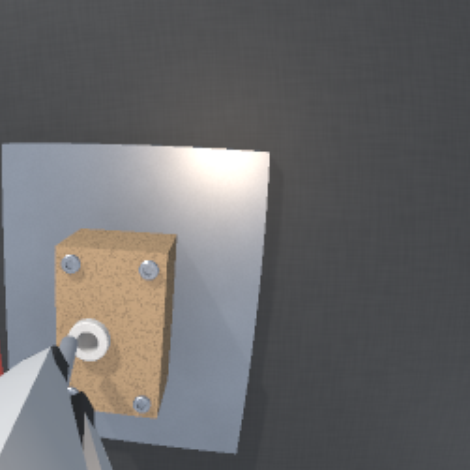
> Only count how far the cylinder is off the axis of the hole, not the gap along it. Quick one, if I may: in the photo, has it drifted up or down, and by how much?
Up, 1.4 mm

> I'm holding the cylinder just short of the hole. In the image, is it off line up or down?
up

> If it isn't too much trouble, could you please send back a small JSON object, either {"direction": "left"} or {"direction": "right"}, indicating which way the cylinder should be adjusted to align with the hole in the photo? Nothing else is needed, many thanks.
{"direction": "right"}

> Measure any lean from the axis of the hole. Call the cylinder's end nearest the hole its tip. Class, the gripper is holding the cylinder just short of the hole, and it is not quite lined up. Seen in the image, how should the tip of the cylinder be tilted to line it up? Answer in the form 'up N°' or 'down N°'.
up 7°

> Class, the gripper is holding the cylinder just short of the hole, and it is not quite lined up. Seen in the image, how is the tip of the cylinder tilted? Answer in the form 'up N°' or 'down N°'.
down 7°

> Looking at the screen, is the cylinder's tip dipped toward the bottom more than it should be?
Yes

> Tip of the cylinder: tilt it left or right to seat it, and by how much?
Right by 12°

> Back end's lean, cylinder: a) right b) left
a
